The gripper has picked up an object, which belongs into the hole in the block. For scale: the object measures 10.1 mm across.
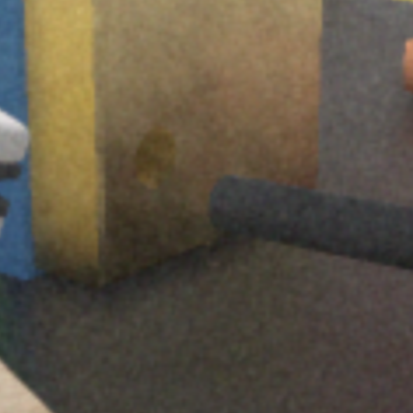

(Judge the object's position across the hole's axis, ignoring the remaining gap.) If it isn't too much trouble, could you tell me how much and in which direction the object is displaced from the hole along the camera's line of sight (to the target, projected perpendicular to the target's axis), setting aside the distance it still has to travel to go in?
10 mm toward the camera
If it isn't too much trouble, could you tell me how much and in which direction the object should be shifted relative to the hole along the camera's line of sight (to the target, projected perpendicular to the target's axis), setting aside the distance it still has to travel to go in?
10 mm away from the camera
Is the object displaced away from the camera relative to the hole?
No
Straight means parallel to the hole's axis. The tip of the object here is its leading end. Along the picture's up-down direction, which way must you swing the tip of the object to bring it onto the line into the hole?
Upward
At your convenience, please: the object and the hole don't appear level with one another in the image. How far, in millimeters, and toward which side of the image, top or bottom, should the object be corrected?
Toward the top, 5 mm
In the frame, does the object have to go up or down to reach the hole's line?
It has to go up in the frame.
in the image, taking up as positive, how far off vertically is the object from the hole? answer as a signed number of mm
-5 mm
